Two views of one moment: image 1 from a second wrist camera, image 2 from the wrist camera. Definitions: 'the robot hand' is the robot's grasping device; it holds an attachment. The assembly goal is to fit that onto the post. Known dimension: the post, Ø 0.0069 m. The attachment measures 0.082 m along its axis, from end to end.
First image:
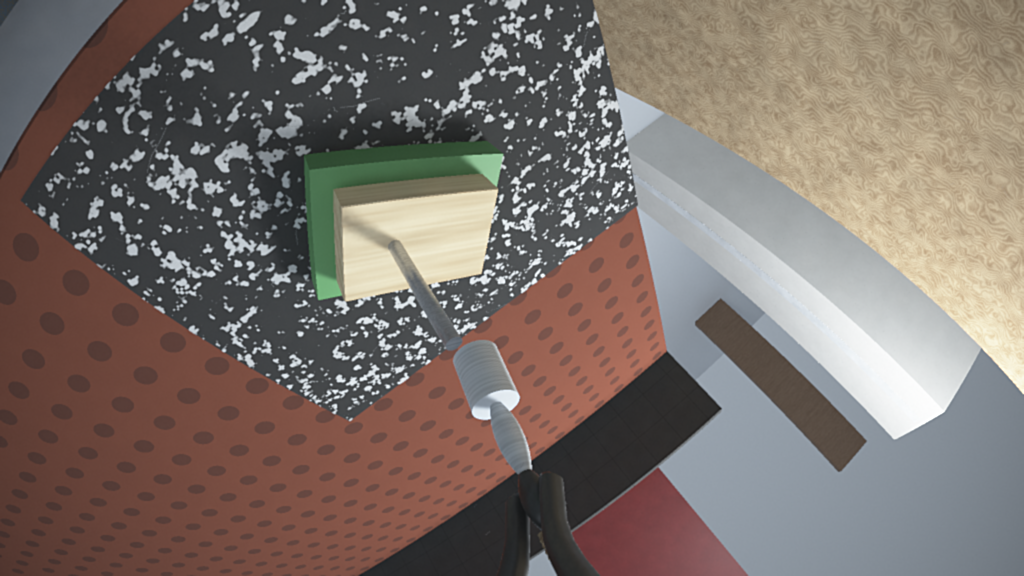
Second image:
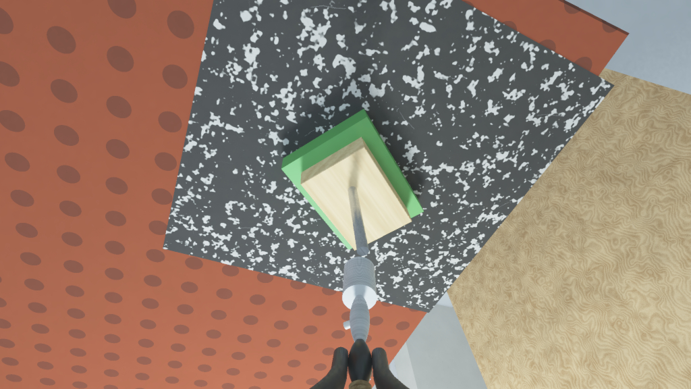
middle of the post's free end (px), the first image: (454, 343)
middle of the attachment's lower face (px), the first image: (475, 355)
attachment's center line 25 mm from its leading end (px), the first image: (496, 407)
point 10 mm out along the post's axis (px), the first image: (466, 363)
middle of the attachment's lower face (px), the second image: (359, 269)
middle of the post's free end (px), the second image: (363, 251)
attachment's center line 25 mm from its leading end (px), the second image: (359, 299)
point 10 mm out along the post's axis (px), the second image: (365, 263)
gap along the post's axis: 1.7 mm
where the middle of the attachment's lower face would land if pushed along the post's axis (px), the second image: (359, 266)
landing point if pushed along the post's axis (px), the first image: (473, 352)

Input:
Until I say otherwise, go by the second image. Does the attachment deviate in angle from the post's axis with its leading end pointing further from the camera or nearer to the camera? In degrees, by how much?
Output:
8.0° further

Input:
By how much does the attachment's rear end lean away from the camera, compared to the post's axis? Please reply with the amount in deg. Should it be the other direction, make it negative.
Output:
-8.0

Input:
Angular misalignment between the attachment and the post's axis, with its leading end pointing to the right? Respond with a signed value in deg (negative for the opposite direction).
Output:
5.0

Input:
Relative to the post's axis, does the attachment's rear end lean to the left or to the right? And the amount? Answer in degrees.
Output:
5.0° left

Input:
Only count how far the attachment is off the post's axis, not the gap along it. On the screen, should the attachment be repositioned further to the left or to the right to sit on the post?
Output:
It should be repositioned further to the right.

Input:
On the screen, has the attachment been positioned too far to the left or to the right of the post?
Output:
It has been positioned too far to the left.

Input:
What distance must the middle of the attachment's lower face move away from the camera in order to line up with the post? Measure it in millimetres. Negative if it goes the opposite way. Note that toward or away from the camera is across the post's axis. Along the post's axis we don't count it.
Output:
-11.6
